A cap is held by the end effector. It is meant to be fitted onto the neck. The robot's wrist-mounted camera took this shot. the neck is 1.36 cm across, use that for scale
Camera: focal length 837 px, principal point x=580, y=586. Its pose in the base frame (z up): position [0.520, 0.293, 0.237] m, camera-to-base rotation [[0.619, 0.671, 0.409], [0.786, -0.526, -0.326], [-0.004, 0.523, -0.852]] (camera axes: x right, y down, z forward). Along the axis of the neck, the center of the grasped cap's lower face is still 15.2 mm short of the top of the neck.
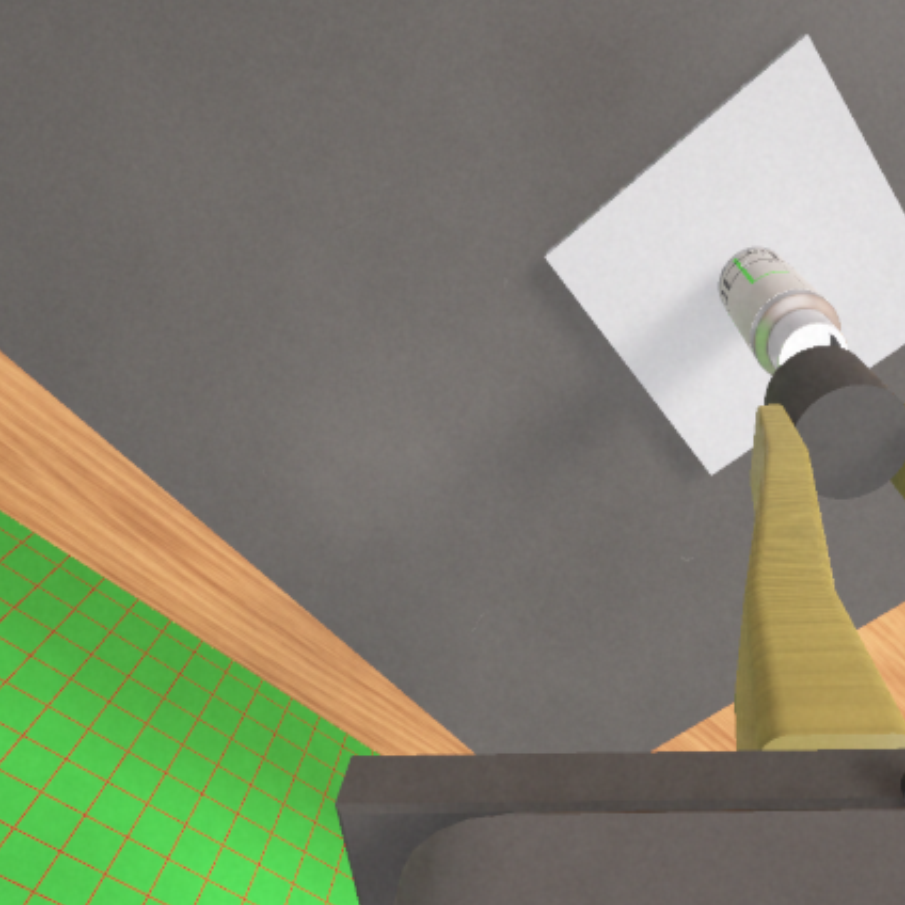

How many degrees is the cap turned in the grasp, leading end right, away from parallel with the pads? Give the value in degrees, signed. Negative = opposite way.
0

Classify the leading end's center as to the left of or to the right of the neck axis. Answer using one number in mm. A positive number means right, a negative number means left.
-2.5

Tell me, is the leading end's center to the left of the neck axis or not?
Yes

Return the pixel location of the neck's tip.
x=813, y=358

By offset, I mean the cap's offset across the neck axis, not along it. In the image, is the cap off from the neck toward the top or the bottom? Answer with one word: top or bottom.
bottom

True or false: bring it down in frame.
False

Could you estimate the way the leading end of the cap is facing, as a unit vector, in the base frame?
[0.00, 0.00, -1.00]

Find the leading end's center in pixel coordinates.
x=817, y=397

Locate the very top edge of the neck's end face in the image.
x=818, y=323

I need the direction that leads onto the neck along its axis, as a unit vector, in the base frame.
[0.00, 0.00, -1.00]

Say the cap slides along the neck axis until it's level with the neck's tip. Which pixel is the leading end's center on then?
x=798, y=372

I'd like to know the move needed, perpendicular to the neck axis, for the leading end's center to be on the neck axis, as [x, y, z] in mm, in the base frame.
[-0.6, 3.6, 0.0]

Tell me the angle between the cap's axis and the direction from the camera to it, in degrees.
24 deg

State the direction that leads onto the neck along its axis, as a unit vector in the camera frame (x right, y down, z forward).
[0.00, -0.52, 0.85]

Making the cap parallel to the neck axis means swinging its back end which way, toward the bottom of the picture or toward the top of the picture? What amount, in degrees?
0 deg

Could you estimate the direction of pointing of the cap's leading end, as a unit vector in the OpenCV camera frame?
[0.00, -0.52, 0.85]

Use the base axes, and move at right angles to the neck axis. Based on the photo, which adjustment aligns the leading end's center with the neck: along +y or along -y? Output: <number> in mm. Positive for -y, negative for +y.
-3.6

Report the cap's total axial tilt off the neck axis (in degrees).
0 deg
